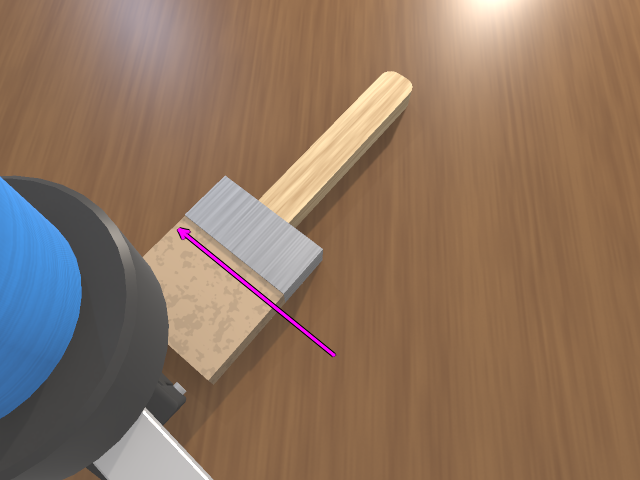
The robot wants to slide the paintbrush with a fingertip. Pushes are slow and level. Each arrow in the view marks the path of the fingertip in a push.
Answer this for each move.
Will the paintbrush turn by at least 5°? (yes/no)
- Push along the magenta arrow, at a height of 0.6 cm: yes
